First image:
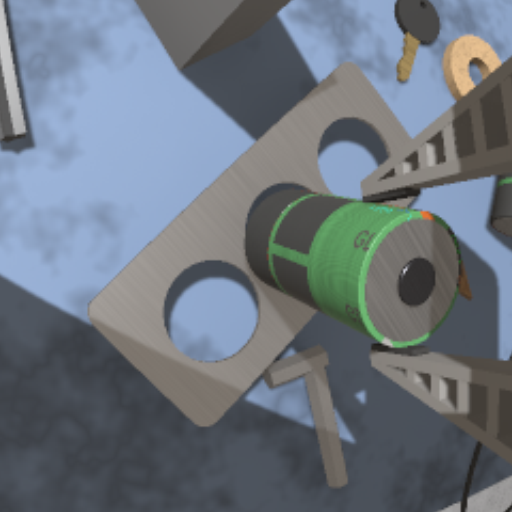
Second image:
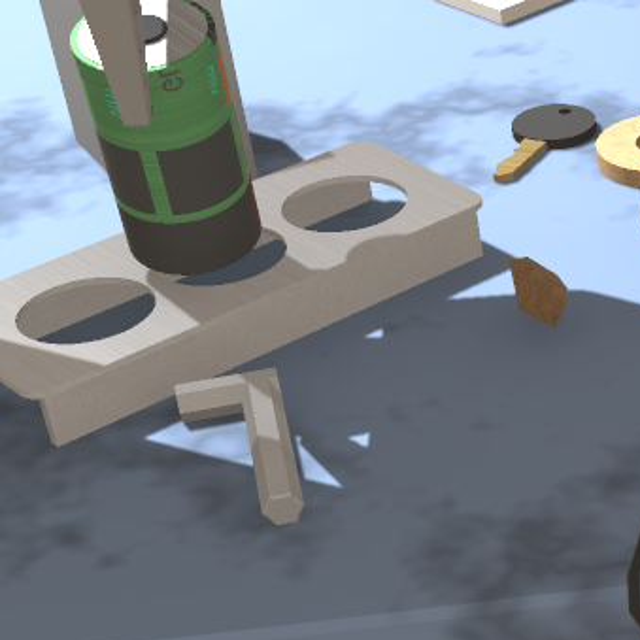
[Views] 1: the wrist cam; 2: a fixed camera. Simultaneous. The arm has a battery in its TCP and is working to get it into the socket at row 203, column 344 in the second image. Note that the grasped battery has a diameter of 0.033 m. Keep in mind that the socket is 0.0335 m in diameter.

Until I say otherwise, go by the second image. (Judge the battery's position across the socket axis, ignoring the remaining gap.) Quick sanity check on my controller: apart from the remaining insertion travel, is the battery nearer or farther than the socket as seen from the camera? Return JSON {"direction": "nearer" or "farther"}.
{"direction": "nearer"}

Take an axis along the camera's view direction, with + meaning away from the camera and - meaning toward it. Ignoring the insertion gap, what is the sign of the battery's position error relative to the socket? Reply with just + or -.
-

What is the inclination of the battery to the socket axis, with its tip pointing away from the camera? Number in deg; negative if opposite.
+11

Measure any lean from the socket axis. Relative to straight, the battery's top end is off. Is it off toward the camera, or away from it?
toward
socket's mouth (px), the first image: (356, 160)
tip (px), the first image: (289, 239)
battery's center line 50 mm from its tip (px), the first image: (386, 271)
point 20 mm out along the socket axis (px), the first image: (389, 152)
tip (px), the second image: (195, 235)
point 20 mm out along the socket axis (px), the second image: (331, 135)
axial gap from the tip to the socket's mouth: 7.5 mm
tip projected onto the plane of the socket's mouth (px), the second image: (201, 261)
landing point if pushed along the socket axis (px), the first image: (279, 240)
